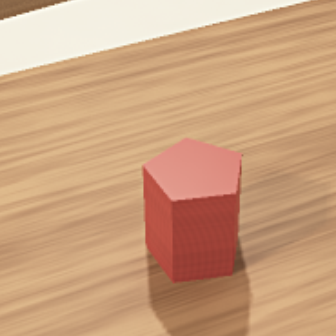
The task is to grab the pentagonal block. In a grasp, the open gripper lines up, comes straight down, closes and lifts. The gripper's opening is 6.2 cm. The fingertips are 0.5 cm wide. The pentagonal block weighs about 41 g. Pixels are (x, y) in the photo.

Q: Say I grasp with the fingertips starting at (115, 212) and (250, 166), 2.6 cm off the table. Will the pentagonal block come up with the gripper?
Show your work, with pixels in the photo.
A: Way in: clear.
The fingers overlap it by 1.8 cm from their tips.
Width at the pads: 3.2 cm
Once gripped, the pads press on it about 20° from head-on.
Weight: about 41 g
Center of mass: (195, 211), 1.1 cm horizontally from the middle of where it's gripped
The pads can hold that.
Answer: Yes.
